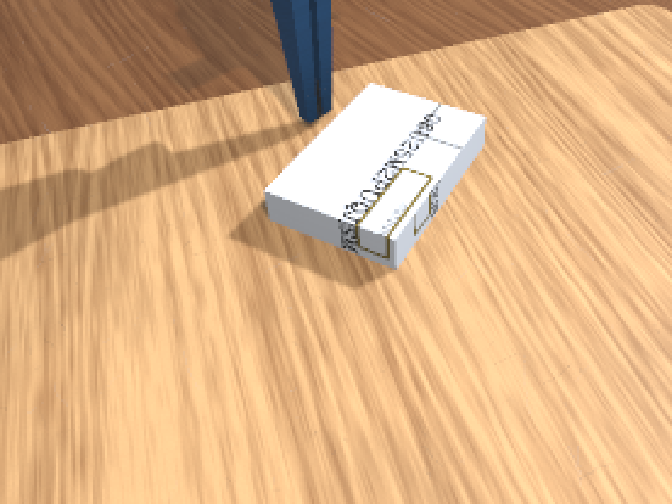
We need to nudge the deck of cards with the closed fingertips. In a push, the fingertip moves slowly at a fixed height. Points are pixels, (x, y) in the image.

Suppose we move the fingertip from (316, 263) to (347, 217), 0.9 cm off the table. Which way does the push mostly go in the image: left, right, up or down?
up

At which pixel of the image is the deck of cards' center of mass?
(381, 166)

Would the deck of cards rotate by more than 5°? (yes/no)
no
